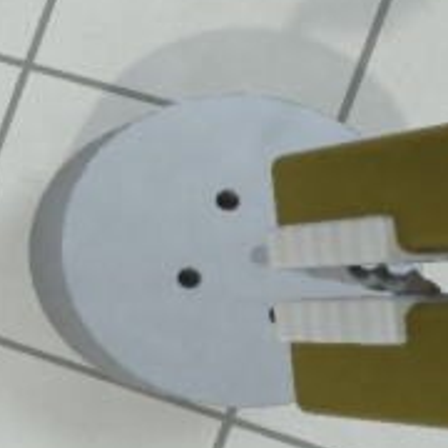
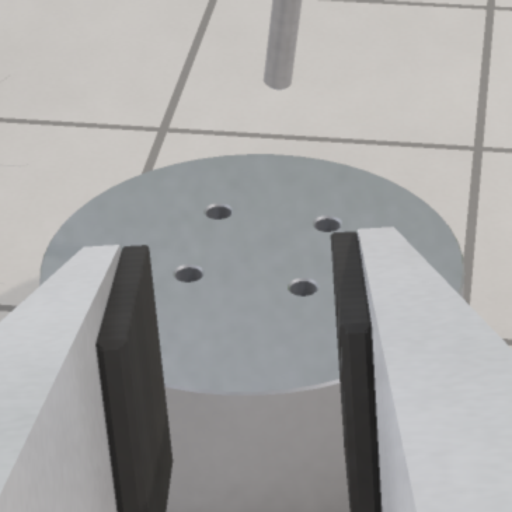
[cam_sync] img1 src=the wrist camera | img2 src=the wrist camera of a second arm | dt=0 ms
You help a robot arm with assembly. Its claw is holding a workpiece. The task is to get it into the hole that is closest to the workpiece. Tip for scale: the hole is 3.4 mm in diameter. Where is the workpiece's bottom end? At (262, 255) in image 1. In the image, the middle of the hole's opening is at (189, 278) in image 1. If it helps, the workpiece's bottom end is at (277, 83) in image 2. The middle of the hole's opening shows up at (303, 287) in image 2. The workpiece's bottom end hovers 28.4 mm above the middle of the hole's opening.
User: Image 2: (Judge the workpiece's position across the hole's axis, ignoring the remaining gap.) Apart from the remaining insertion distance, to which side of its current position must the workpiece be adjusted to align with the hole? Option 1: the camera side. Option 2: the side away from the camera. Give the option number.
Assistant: 2
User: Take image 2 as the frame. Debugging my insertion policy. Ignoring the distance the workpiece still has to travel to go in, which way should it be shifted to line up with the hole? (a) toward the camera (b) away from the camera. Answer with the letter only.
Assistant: b
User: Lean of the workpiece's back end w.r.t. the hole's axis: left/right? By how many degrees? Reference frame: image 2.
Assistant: 7.2° right
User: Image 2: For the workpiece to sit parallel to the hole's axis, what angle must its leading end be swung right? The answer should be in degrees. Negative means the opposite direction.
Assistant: 7.2
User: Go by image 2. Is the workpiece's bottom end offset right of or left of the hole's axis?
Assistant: Left
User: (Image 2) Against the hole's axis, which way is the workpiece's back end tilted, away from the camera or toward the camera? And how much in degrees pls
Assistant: 5.0° toward
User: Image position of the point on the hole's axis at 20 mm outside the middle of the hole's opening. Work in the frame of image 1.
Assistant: (241, 275)
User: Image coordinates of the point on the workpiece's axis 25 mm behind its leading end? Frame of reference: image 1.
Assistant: (327, 267)
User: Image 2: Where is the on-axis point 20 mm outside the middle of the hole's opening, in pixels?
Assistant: (301, 144)
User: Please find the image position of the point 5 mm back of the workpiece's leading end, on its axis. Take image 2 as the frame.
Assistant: (281, 44)
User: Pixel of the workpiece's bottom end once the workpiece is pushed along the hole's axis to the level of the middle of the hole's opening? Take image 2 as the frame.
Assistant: (282, 291)
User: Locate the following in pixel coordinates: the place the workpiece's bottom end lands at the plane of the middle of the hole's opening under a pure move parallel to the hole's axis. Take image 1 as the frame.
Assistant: (186, 262)
